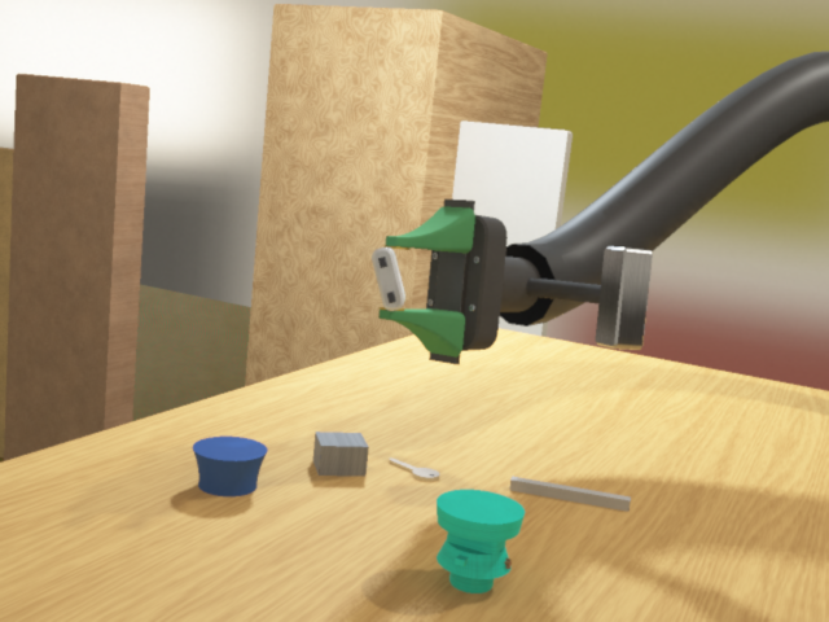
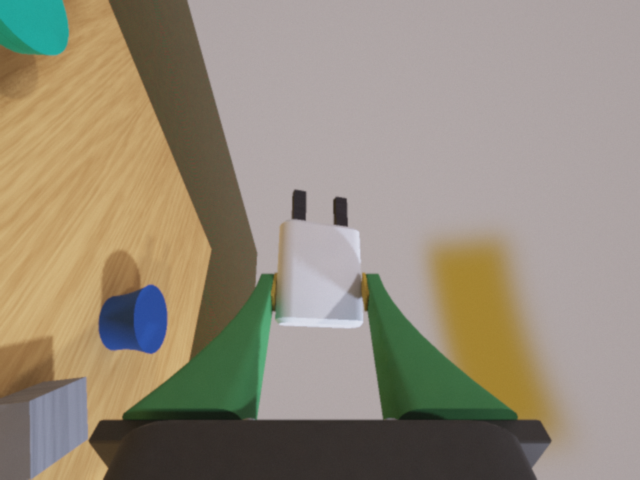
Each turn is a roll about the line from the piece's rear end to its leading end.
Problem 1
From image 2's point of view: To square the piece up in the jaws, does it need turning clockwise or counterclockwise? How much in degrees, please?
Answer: 19° counterclockwise
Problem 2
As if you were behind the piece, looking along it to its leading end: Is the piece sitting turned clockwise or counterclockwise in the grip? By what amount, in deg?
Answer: 19° clockwise
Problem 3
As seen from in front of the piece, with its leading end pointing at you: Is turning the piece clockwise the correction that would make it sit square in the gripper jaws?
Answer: yes
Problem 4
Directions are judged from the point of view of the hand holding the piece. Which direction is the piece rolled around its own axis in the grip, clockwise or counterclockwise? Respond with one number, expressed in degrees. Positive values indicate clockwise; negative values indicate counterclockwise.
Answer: 19
